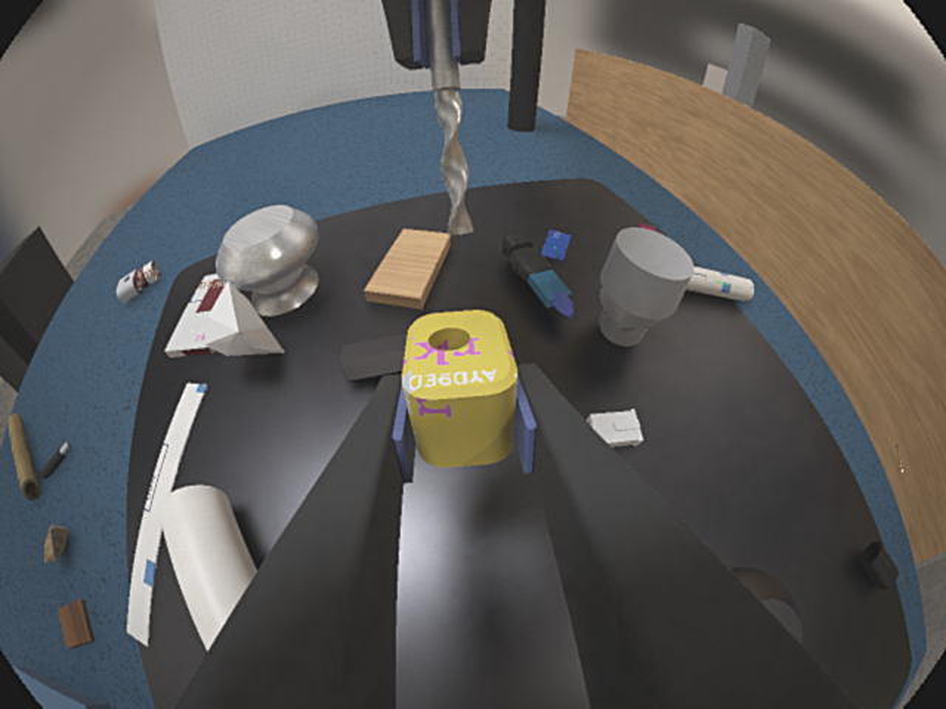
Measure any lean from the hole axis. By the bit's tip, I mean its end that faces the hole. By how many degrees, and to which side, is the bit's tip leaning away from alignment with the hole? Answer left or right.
2 degrees, right
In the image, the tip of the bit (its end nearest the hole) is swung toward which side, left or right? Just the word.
right
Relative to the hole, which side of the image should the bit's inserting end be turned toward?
Left
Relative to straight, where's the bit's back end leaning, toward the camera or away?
It's leaning away from the camera.
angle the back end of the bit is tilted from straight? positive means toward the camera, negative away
-3°
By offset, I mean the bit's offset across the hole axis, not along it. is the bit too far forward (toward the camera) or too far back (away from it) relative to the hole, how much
too far back, 39 mm
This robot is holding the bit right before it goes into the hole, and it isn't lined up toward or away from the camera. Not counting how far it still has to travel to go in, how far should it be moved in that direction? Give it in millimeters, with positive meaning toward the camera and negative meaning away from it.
+39 mm
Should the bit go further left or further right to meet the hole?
left
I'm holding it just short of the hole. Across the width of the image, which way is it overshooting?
To the right.
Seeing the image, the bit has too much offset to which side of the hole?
The right
